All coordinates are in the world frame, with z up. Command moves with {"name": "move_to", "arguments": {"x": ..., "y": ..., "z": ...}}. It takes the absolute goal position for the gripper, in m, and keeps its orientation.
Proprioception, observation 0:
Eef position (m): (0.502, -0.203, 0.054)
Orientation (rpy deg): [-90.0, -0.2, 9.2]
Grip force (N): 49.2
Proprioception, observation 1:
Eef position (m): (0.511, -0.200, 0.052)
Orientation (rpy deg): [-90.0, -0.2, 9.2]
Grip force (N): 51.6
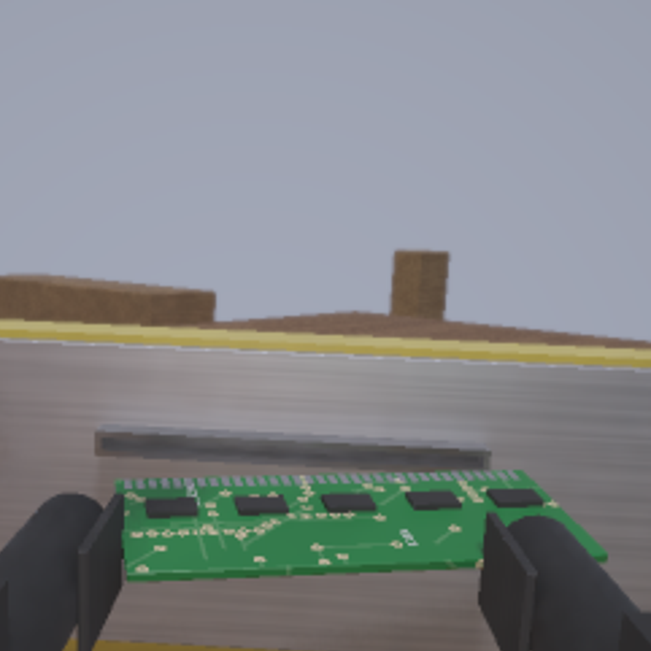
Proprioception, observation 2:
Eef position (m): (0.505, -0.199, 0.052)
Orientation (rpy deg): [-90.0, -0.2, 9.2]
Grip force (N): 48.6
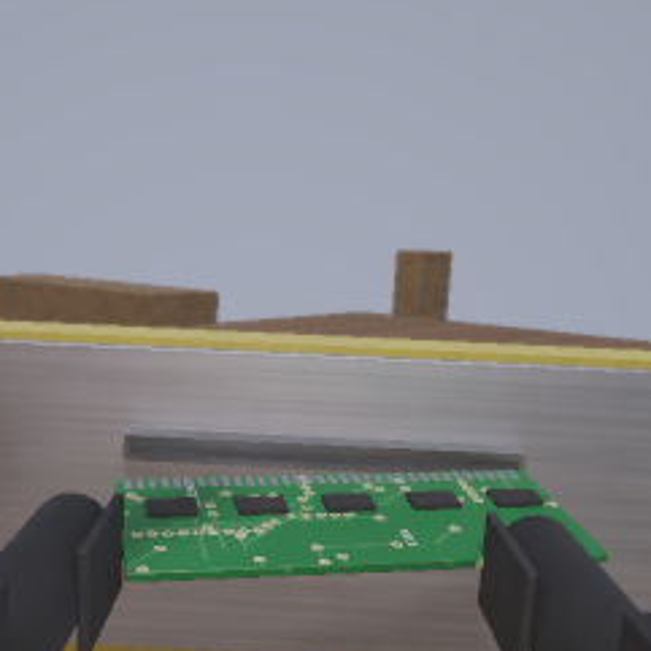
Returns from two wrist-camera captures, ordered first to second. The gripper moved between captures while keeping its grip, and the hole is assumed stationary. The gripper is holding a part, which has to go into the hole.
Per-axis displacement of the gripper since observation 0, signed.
(0.003, 0.004, -0.002)

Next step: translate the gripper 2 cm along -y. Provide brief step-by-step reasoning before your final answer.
Now at (0.505, -0.199, 0.052)
Move by (0.000, -0.020, 0.000)
x: 0.505 + 0.000 = 0.505
y: -0.199 - 0.020 = -0.219
z: 0.052 + 0.000 = 0.052
Answer: {"name": "move_to", "arguments": {"x": 0.505, "y": -0.219, "z": 0.052}}
